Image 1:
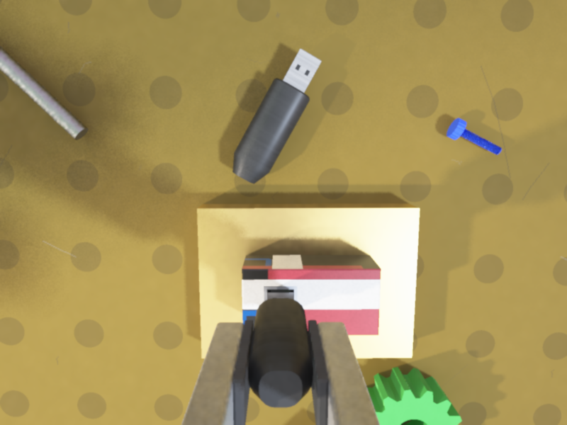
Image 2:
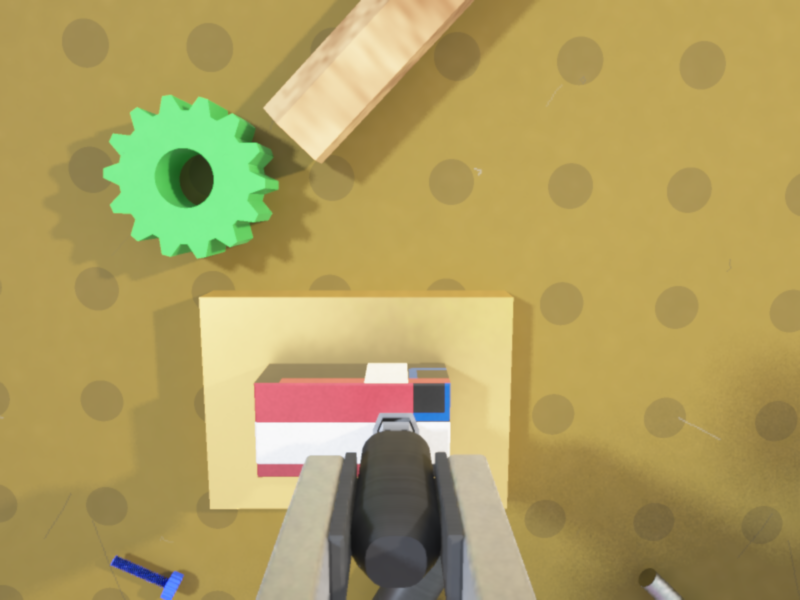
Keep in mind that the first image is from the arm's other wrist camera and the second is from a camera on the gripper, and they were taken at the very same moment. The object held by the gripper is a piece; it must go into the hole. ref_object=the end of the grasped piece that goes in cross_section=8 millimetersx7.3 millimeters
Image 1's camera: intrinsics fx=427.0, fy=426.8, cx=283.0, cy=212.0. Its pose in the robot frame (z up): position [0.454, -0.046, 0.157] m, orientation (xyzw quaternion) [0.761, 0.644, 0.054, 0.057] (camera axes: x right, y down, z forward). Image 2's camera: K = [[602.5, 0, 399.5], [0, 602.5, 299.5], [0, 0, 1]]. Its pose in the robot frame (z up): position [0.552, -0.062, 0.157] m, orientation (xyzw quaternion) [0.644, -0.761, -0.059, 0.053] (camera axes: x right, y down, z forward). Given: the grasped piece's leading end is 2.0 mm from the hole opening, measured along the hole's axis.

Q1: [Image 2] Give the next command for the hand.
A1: It's lined up and straight, so push it straight in.
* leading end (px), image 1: (280, 303)
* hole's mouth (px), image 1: (280, 301)
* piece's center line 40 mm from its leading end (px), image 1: (280, 371)
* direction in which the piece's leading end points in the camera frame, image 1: [-0.01, -0.16, 0.99]
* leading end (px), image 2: (395, 437)
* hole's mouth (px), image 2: (396, 434)
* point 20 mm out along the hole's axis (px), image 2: (395, 473)
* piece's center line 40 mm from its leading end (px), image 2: (396, 536)
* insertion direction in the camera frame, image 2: [0.00, -0.16, 0.99]
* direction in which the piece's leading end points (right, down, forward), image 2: [-0.01, -0.16, 0.99]
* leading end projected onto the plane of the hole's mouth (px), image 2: (395, 433)
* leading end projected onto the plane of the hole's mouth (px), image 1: (280, 301)

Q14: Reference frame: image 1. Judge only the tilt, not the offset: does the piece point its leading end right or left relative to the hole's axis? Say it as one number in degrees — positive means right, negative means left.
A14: 0
